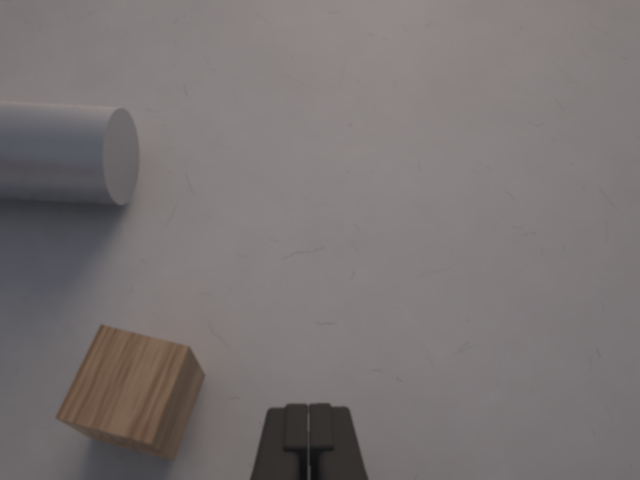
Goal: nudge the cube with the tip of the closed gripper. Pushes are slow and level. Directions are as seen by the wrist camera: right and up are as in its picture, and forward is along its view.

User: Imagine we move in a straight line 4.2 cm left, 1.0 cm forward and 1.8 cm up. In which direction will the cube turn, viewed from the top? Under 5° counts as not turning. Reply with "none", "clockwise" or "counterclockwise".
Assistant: counterclockwise
